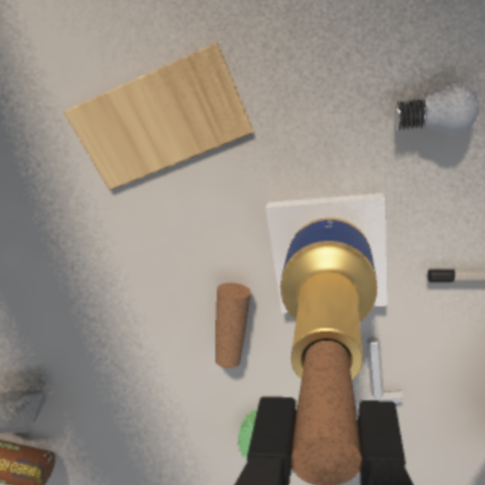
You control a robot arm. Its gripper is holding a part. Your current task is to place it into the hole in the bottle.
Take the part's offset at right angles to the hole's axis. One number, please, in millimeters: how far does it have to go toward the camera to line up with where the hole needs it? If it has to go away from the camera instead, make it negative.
-1.6 mm
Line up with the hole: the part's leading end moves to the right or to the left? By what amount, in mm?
0.0 mm
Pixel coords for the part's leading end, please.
(326, 359)
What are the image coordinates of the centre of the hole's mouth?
(326, 360)
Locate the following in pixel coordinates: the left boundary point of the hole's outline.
(300, 359)
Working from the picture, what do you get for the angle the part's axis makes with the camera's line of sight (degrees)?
34
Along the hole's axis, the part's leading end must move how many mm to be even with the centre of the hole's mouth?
1.6 mm
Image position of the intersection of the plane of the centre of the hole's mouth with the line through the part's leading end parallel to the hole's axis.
(326, 356)
